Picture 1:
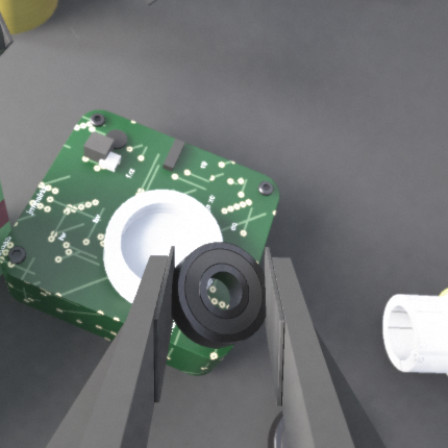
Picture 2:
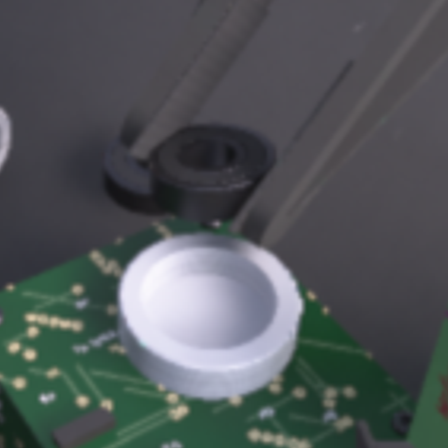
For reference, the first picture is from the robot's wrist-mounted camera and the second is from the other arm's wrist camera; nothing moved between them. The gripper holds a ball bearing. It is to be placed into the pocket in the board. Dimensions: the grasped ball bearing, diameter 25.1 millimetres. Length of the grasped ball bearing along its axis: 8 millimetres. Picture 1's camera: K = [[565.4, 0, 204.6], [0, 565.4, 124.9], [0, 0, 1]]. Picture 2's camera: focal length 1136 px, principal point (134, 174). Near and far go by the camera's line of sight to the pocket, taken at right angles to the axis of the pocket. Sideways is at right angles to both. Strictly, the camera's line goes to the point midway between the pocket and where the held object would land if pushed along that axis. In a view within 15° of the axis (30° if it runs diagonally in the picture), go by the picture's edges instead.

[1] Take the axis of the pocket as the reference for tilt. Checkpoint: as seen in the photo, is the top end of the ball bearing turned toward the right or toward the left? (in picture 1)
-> right
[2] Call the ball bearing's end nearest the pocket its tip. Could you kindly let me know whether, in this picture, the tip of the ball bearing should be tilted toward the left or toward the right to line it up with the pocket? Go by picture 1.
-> The tip should be tilted toward the right.
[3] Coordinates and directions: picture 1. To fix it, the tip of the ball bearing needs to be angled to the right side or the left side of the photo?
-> It needs to be angled to the right side.
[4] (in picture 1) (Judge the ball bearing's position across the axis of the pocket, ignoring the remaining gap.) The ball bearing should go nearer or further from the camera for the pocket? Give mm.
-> Further, 11.5 mm.
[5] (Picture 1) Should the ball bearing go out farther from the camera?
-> Yes
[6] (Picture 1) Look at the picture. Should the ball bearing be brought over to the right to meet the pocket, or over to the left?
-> left
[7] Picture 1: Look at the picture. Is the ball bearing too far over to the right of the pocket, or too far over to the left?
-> right
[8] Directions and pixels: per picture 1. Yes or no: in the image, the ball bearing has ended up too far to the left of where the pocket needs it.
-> No
